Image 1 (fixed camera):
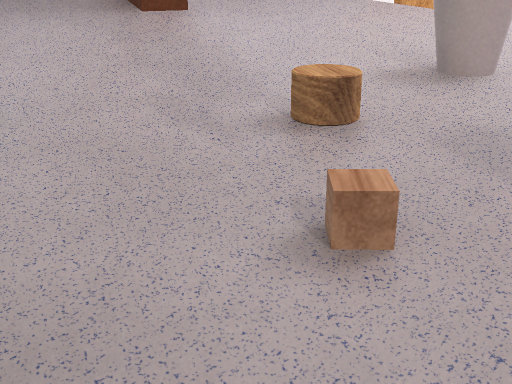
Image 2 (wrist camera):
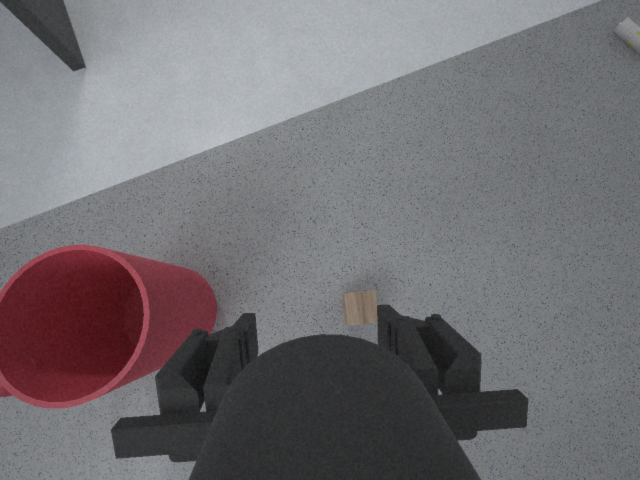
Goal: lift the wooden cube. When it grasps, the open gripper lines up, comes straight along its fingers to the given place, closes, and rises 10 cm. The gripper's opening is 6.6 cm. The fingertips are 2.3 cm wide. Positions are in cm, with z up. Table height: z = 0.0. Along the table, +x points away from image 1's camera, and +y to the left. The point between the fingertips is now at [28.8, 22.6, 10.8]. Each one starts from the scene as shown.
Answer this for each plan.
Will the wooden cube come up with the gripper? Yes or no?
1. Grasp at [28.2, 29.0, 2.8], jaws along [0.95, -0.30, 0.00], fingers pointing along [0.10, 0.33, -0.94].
No
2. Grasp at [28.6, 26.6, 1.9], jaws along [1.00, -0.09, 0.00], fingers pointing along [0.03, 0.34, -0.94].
Yes
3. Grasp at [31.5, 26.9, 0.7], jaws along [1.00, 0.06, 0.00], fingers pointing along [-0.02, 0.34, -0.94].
No
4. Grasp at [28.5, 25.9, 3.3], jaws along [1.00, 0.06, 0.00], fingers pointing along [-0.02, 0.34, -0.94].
No
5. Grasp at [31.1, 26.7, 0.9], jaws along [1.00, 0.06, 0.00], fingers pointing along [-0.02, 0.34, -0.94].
No
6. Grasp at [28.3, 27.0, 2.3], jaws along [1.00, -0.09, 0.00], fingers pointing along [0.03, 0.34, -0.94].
Yes
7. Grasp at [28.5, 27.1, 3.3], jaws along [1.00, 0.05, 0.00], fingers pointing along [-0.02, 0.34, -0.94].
No
